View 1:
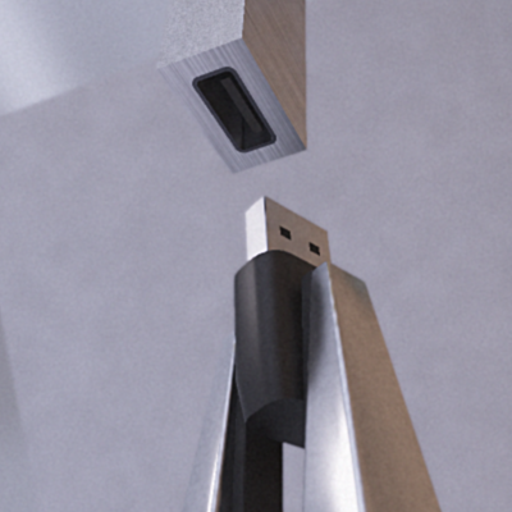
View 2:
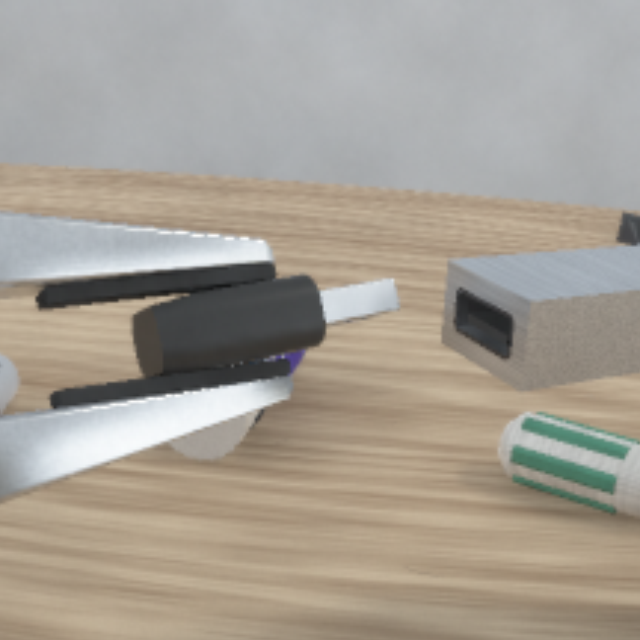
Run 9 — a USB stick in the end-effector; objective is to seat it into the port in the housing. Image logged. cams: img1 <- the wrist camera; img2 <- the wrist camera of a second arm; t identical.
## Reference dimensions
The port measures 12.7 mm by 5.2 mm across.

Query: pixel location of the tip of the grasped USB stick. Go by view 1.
(287, 221)
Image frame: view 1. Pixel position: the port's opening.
(236, 112)
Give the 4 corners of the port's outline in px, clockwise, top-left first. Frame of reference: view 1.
(194, 82), (230, 69), (274, 139), (241, 150)
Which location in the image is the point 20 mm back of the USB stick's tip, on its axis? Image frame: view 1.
(296, 330)
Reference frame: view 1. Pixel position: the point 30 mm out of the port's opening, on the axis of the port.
(222, 283)
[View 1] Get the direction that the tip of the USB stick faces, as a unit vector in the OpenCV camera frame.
[-0.14, -0.78, 0.61]
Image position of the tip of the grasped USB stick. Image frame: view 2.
(379, 299)
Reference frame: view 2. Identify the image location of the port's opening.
(482, 323)
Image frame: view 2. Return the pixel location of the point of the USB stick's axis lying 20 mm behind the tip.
(247, 323)
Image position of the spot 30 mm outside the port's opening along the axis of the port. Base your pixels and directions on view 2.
(275, 347)
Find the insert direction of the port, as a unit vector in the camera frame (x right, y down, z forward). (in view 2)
[0.85, -0.10, 0.52]
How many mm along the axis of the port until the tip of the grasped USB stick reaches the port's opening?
7.6 mm
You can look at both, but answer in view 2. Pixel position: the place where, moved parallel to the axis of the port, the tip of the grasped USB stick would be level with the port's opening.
(425, 294)
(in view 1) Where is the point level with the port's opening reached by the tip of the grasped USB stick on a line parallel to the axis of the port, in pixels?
(287, 185)
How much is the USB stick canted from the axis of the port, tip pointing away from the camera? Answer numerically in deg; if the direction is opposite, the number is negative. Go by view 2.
-1.5
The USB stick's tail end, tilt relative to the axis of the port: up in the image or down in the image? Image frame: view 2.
Down
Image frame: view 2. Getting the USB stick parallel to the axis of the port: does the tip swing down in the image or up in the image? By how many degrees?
4.3 degrees down
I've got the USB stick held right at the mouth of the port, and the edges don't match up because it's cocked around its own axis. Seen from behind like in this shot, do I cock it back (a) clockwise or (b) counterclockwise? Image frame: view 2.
a
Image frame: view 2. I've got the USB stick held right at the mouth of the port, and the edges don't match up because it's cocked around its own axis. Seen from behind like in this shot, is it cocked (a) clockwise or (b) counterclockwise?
b
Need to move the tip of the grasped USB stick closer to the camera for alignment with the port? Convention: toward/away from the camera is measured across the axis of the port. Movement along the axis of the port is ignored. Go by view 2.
Yes
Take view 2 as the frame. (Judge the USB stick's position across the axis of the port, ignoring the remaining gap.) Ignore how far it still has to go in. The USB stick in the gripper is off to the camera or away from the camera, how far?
Away from the camera, 14.4 mm.
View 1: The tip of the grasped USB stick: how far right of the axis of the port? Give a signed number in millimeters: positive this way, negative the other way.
7.8
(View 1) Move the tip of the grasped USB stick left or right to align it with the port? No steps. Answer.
Left
